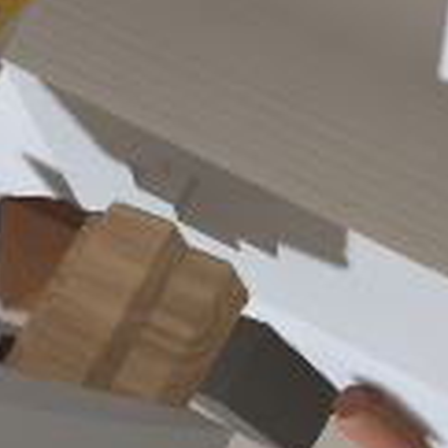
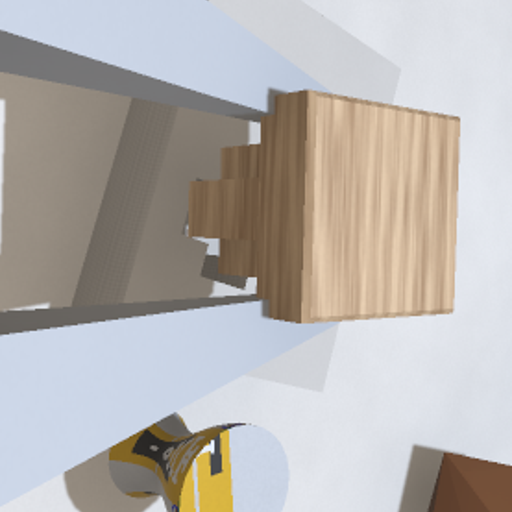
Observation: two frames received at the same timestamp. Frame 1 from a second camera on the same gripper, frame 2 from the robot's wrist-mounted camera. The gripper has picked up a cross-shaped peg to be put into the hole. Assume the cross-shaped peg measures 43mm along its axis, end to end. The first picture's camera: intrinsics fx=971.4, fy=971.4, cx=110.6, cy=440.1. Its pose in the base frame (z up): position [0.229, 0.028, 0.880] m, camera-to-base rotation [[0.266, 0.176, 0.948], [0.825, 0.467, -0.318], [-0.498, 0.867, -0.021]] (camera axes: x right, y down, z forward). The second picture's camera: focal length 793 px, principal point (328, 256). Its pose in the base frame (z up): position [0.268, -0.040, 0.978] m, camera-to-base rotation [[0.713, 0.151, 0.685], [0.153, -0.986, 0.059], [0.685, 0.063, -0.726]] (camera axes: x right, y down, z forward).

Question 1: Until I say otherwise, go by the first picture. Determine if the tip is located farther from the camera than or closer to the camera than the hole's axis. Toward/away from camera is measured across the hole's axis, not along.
Closer
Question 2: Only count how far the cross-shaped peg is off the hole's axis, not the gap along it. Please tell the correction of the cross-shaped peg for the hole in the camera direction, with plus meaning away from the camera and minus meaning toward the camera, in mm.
+7 mm
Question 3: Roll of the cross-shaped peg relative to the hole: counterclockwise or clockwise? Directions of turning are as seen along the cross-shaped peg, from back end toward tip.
Counterclockwise
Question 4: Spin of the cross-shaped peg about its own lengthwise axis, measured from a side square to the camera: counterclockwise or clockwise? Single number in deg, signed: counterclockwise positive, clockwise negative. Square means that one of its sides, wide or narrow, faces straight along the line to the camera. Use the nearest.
30
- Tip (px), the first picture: (172, 249)
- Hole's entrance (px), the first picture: (203, 209)
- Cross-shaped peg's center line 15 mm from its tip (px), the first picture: (123, 335)
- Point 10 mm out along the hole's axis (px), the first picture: (171, 264)
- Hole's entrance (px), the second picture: (238, 224)
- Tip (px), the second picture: (240, 211)
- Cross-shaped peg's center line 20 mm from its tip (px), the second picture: (302, 211)
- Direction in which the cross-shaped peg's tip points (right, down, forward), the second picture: [-0.66, -0.04, 0.75]
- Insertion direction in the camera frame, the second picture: [-0.68, -0.06, 0.73]
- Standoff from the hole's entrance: 10 mm
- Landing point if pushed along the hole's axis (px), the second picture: (212, 210)
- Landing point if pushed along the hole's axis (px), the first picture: (204, 194)
